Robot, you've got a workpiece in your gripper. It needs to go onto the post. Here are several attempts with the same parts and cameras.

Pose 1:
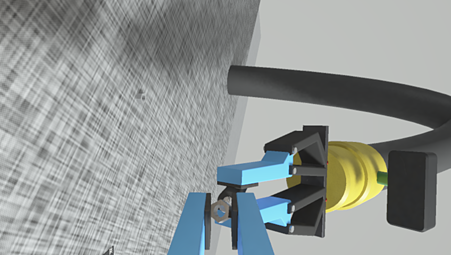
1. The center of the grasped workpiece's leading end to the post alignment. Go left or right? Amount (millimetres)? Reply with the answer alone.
0.1 mm right
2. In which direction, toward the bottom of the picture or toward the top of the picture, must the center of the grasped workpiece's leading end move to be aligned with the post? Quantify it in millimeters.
1.5 mm up
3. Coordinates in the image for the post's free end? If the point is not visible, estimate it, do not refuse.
[224, 206]
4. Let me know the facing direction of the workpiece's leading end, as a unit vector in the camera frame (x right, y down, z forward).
[0.33, 0.32, 0.89]
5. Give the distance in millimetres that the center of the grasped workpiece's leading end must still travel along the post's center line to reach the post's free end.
4.1 mm

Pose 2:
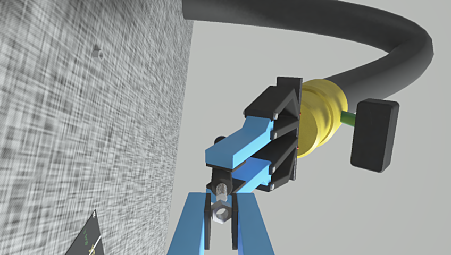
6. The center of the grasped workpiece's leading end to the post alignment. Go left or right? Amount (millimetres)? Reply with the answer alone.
0.9 mm right
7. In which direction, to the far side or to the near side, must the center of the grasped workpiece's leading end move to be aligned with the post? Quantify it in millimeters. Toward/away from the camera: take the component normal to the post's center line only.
1.1 mm to the near side
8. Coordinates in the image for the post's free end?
[221, 198]
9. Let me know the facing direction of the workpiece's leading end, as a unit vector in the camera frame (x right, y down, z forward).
[-0.26, -0.27, 0.93]
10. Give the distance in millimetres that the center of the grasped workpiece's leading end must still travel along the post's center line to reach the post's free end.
8.5 mm

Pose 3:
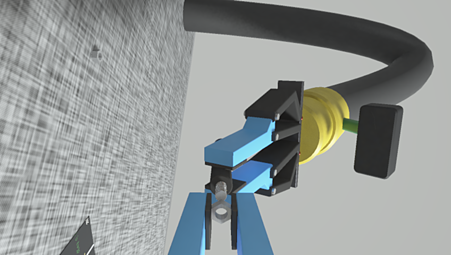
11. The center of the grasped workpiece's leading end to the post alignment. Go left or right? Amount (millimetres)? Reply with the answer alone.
0.2 mm left
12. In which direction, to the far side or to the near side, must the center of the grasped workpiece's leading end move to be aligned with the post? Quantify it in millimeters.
6.9 mm to the near side
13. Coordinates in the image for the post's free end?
[220, 196]
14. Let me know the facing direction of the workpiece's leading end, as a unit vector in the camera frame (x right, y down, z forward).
[-0.01, -0.22, 0.97]
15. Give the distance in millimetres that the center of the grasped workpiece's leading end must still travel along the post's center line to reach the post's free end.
0.2 mm

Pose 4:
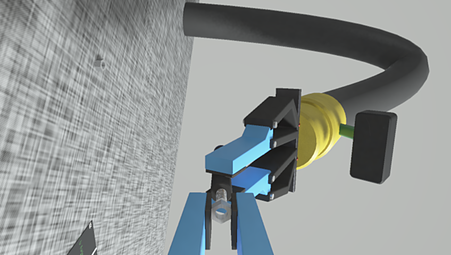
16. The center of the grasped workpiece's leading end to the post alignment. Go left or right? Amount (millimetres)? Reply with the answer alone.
0.0 mm
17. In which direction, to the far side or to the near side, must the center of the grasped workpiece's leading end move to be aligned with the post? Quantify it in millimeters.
0.0 mm
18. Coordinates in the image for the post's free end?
[221, 203]
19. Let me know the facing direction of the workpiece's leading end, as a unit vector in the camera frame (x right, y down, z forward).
[-0.01, -0.21, 0.98]
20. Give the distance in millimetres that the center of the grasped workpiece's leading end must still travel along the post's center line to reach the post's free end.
6.4 mm

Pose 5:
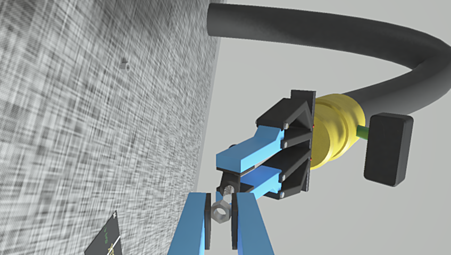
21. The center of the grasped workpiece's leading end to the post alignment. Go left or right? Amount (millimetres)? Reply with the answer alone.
1.9 mm right
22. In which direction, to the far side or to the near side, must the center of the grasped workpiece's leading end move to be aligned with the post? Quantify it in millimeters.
3.6 mm to the far side
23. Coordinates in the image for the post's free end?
[227, 198]
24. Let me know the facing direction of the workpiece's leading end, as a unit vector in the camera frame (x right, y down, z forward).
[0.26, -0.23, 0.94]
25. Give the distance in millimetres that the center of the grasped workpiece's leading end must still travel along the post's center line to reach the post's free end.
19.1 mm

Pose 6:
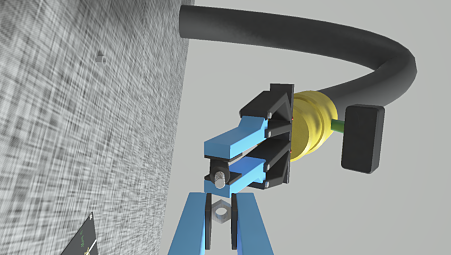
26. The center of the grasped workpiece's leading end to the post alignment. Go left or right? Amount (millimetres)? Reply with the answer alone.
0.0 mm
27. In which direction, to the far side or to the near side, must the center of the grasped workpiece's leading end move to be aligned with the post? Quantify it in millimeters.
6.4 mm to the near side
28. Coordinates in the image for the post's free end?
[219, 183]
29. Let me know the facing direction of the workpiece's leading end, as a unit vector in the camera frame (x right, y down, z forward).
[-0.07, -0.17, 0.98]
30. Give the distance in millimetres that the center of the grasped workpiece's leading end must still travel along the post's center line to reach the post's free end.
18.6 mm

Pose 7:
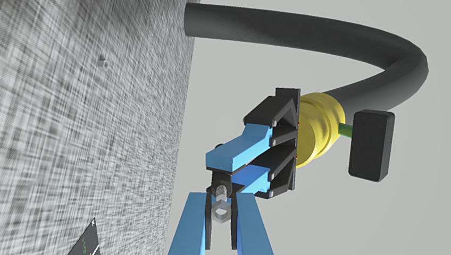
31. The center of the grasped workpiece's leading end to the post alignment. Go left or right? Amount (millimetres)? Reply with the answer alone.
0.0 mm
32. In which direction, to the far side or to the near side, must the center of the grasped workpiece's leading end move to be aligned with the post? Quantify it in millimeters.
0.0 mm
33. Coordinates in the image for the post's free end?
[221, 199]
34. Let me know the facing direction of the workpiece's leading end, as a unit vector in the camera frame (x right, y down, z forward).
[-0.01, -0.21, 0.98]
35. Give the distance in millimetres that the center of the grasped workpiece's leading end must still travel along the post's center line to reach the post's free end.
11.1 mm

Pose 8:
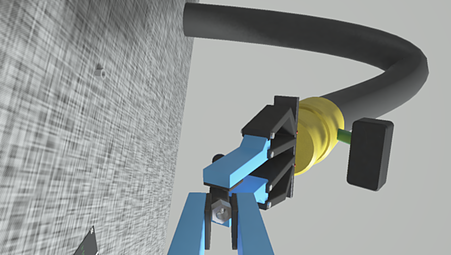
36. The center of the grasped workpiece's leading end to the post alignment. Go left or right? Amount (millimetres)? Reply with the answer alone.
0.9 mm left
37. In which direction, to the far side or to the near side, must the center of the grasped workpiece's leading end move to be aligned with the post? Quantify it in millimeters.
10.5 mm to the far side
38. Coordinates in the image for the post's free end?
[218, 217]
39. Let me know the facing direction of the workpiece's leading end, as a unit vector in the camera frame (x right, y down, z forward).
[-0.19, -0.27, 0.94]
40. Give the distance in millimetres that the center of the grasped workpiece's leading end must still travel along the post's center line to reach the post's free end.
9.0 mm
